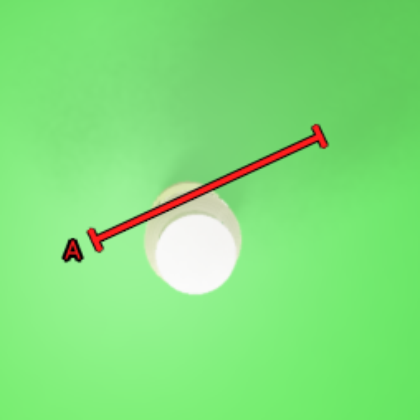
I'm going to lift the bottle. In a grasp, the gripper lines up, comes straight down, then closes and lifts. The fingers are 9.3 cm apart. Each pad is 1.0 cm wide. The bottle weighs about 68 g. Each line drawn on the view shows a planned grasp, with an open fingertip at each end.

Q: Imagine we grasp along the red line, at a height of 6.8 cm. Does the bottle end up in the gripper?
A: No
